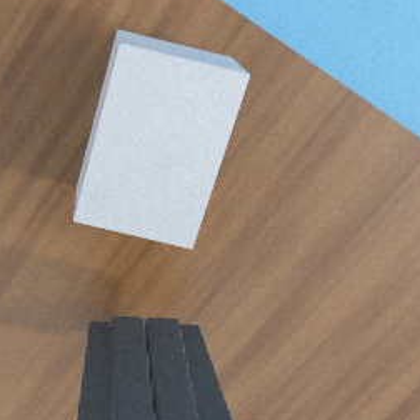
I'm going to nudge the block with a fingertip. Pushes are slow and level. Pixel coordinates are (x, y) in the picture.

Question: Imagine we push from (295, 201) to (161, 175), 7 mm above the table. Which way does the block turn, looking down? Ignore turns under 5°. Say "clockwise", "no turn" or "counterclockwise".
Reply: clockwise
